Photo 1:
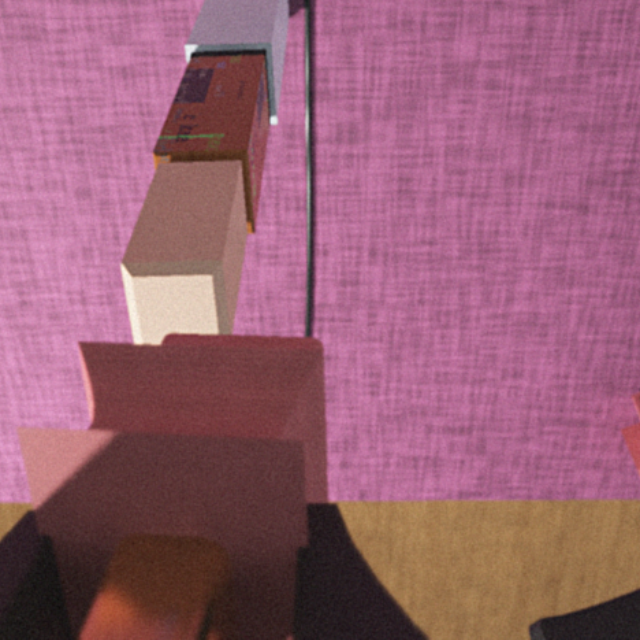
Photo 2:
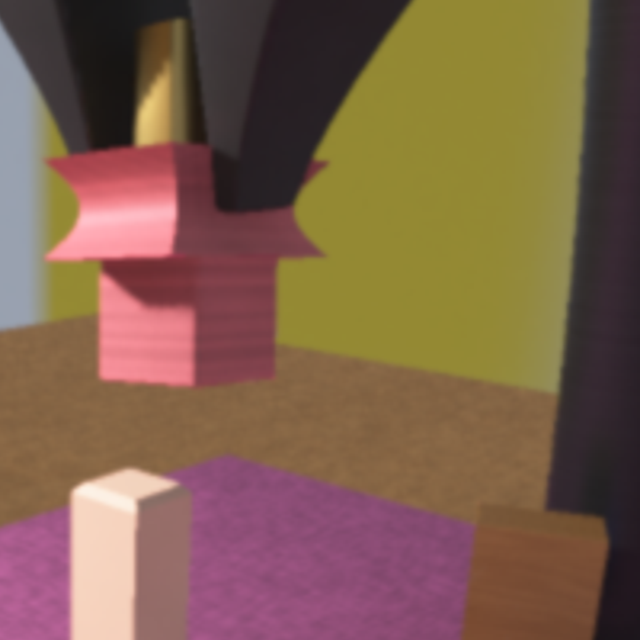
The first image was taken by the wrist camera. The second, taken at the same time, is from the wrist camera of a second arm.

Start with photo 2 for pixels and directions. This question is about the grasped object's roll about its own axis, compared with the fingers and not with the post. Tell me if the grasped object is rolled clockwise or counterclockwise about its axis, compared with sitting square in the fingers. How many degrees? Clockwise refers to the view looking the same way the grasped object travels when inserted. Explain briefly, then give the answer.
Across its leading end, its midline runs from (139, 375) to (240, 382)
Square in the fingers, that would run from (139, 375) to (240, 382)
So it's rolled about 0°
So: 0 deg

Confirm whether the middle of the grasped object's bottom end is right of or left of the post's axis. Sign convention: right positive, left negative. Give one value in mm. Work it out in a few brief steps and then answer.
Leading end at (187, 379), post at (132, 483)
Gap along the axis ≈ 22.4 mm
Pushed straight on, it lands at (183, 502)
Its miss has a component of 51.1 px right
Scale that way ≈ 5.5 px/mm
Offset = 51.1 / 5.5 = 9.3 mm
So: +9.3

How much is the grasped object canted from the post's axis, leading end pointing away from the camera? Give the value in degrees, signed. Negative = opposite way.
-9

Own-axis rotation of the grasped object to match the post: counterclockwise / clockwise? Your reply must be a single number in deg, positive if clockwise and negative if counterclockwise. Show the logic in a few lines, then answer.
Across its leading end, its midline runs from (139, 375) to (240, 382)
Matched to the post, that would run from (139, 375) to (240, 382)
So it's rolled about 0°
So: 0

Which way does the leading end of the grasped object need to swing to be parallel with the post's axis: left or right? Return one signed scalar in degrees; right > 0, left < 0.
-1

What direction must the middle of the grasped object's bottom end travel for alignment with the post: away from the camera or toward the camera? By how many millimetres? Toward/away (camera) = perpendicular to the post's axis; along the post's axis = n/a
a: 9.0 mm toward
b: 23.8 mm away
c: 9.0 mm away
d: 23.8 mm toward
c

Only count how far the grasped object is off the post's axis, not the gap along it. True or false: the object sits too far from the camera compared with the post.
False

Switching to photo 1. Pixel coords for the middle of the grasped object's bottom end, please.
(247, 403)

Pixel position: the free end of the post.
(176, 310)

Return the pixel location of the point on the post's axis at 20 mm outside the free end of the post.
(156, 389)

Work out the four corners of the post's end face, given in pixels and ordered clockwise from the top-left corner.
(131, 277), (211, 275), (219, 341), (142, 343)

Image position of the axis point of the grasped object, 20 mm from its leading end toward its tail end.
(214, 498)

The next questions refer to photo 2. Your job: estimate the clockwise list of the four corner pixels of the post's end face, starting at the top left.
(85, 483), (130, 468), (180, 484), (135, 500)

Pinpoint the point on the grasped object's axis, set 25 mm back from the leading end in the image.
(189, 230)

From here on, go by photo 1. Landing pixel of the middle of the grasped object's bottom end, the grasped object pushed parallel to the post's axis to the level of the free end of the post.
(257, 312)
